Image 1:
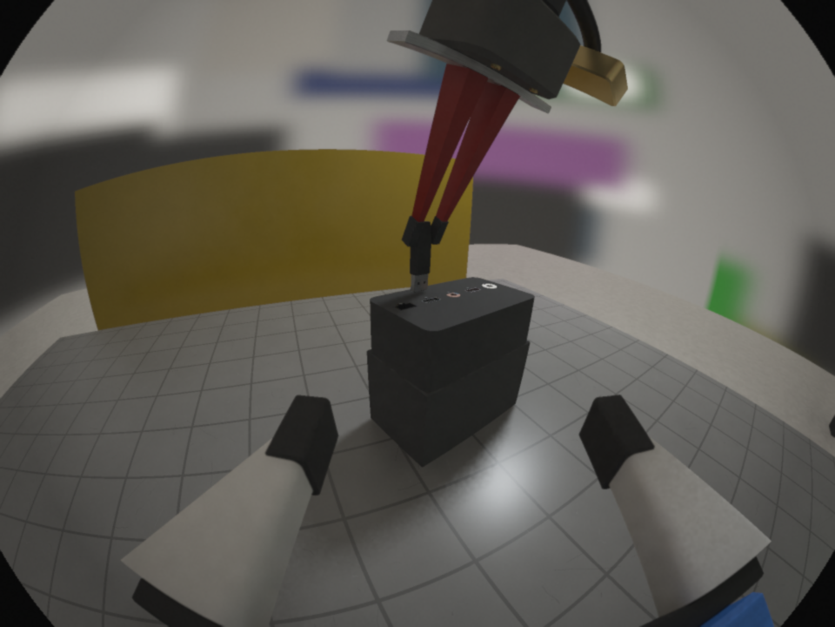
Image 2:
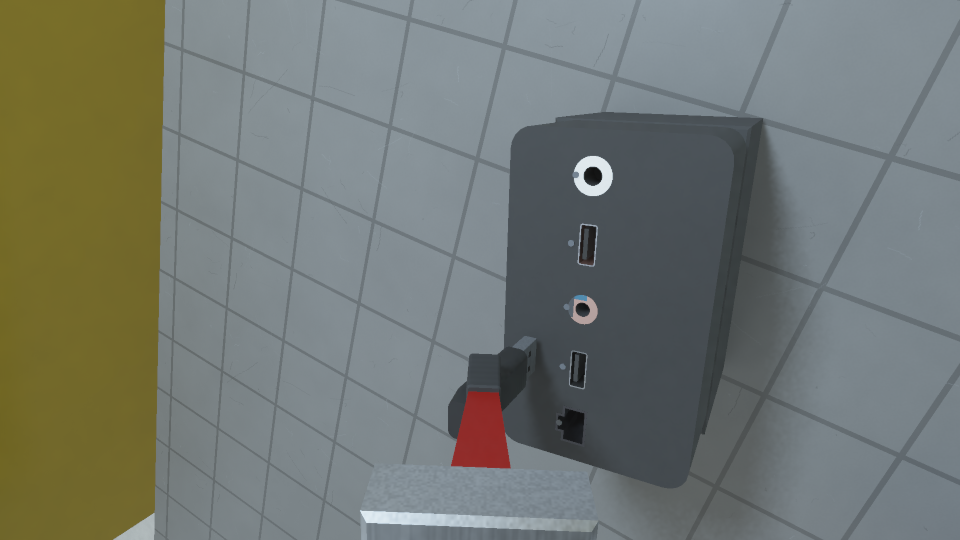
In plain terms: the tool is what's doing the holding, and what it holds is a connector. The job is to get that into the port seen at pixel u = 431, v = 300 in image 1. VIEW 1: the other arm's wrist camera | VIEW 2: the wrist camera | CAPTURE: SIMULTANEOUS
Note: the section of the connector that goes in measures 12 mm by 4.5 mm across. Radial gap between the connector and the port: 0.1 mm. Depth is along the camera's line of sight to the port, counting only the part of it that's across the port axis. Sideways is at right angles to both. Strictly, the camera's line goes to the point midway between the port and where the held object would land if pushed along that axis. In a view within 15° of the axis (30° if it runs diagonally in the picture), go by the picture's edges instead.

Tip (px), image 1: (419, 290)
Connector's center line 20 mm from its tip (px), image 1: (420, 262)
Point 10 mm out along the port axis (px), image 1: (432, 285)
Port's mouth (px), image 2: (578, 369)
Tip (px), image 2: (529, 353)
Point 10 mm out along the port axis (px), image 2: (567, 382)
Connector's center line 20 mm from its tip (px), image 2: (504, 378)
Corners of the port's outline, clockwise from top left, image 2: (572, 351), (586, 354), (583, 388), (569, 384)
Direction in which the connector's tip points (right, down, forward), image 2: [0.46, -0.26, 0.85]
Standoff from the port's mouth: 2 mm
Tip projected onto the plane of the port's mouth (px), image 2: (532, 350)
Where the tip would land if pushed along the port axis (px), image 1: (419, 293)
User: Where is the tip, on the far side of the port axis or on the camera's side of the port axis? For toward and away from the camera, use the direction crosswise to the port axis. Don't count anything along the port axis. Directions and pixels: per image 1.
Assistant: Far side
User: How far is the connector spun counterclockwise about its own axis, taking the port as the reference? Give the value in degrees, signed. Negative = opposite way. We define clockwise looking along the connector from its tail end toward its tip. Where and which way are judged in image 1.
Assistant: -1
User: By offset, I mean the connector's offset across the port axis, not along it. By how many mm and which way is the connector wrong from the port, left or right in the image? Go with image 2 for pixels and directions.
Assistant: 15 mm left
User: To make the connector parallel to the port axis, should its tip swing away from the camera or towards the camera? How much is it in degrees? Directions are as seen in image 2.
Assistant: 0°
